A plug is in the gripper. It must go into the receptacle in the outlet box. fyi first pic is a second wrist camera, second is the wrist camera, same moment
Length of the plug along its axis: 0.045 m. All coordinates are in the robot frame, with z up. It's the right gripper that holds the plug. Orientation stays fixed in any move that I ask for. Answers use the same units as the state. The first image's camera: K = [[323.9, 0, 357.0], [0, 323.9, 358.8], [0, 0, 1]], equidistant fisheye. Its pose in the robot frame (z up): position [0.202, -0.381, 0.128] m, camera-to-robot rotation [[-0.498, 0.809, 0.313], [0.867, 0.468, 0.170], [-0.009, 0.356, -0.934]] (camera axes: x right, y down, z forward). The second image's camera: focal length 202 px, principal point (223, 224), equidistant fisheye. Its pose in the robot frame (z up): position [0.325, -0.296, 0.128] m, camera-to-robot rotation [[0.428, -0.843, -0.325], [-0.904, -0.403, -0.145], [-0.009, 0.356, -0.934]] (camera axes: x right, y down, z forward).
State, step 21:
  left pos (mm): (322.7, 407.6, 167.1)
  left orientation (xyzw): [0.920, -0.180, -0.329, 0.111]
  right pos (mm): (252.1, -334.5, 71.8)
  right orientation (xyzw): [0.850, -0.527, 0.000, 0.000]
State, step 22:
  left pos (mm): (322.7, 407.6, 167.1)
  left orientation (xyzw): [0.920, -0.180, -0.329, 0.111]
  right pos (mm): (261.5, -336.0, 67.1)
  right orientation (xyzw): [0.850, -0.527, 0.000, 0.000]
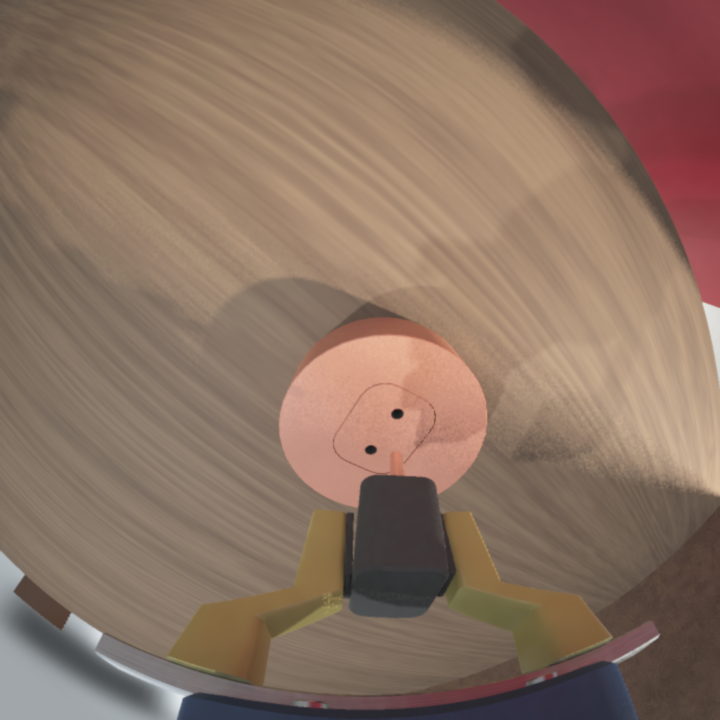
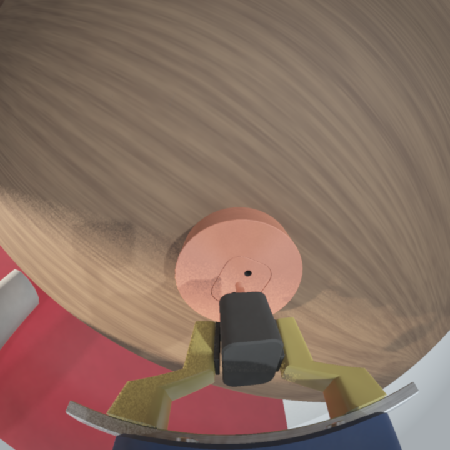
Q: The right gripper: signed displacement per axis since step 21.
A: (9.4, -1.5, -4.7)
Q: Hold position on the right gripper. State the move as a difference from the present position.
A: (0.0, 0.0, 0.0)
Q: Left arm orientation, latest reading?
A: [0.920, -0.180, -0.329, 0.111]
